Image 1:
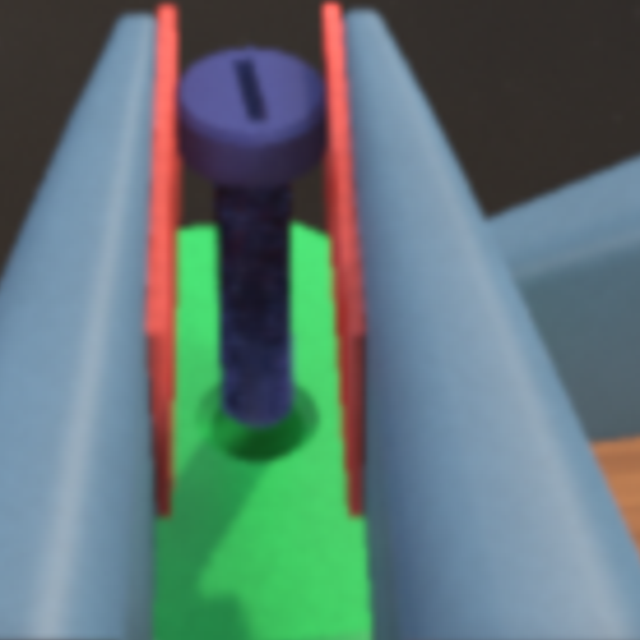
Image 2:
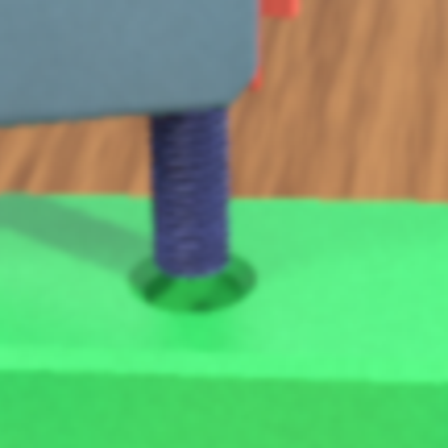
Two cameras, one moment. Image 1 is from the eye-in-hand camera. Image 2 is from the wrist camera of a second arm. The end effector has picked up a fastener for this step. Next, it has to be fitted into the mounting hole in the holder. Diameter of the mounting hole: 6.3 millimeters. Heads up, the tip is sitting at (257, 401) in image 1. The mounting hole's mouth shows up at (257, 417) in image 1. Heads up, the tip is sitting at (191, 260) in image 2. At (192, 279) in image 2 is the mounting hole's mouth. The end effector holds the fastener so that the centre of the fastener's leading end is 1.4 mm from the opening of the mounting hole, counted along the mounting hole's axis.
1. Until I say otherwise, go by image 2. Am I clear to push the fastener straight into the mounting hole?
Yes. It's lined up and straight, so slide it straight in.
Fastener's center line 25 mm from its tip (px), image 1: (250, 94)
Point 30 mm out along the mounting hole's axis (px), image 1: (249, 45)
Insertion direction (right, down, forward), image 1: [0.05, 0.88, 0.47]
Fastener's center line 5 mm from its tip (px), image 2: (190, 189)
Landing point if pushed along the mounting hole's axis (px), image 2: (192, 279)
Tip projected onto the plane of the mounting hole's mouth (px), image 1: (257, 417)
